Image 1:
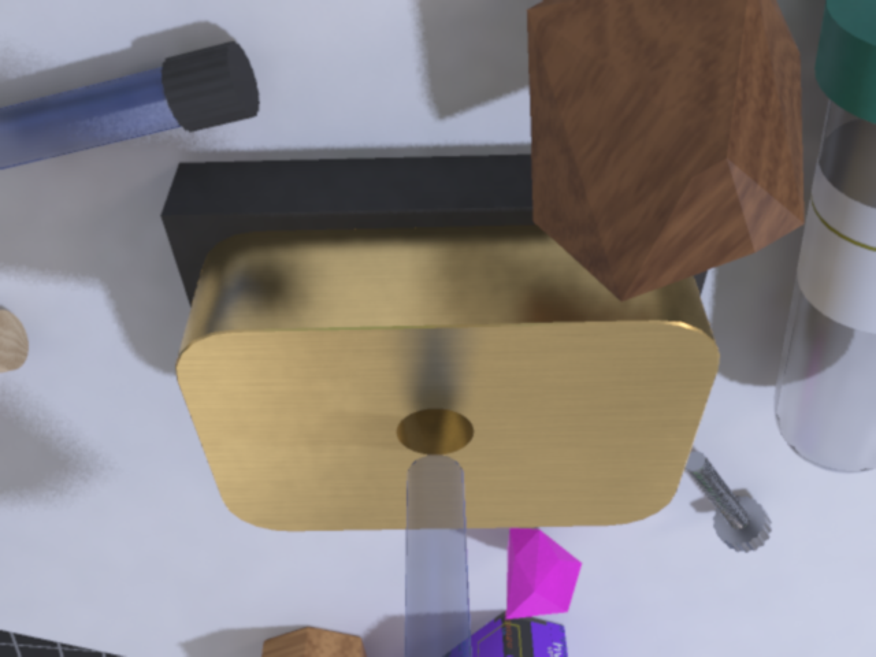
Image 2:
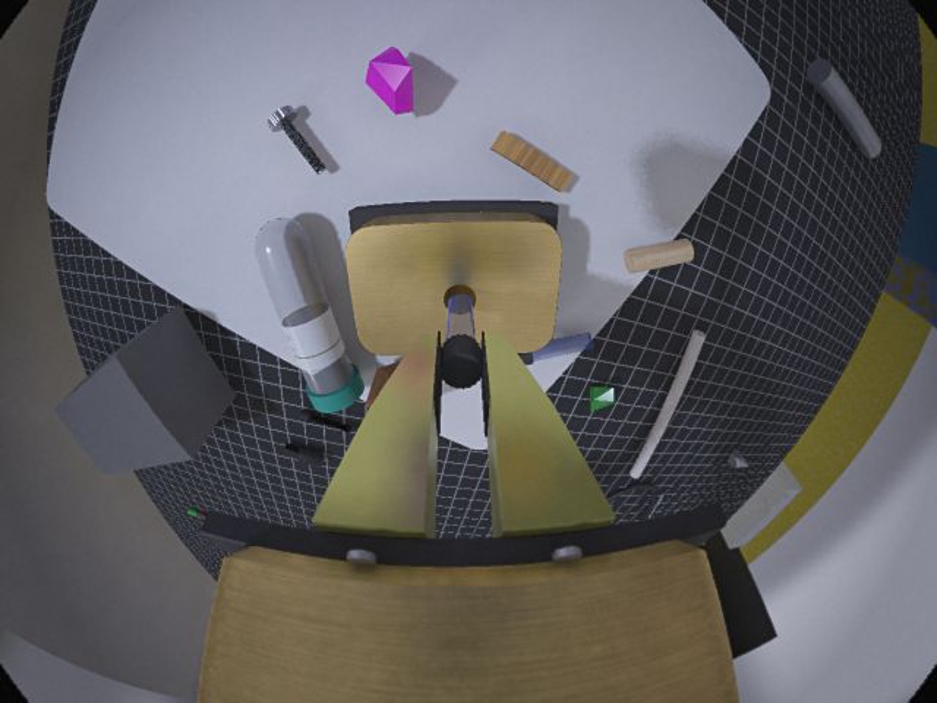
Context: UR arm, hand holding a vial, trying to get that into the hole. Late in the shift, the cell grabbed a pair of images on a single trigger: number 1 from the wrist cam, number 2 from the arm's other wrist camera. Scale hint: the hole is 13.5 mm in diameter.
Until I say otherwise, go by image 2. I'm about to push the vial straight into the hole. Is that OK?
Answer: Yes. It's lined up and straight, so guide it straight in.
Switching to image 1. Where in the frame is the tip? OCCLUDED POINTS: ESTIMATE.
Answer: [435, 469]
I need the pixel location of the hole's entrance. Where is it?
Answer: [435, 432]
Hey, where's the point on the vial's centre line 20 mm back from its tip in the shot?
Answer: [436, 579]
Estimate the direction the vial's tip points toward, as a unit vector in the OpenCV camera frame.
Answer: [-0.01, -0.72, 0.70]
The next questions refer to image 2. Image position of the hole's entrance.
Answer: [459, 299]
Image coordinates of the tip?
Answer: [460, 303]
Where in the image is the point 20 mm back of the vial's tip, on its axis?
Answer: [460, 327]
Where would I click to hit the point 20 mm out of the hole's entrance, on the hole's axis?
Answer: [460, 321]
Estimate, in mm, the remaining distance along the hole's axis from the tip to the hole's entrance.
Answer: 6.9 mm
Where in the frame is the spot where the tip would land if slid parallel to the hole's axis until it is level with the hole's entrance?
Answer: [459, 297]
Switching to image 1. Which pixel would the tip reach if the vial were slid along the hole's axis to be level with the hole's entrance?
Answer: [434, 436]
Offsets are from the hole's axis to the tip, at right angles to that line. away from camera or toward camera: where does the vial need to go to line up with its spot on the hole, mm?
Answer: toward camera, 1.2 mm
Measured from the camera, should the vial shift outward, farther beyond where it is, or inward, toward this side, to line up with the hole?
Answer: Inward
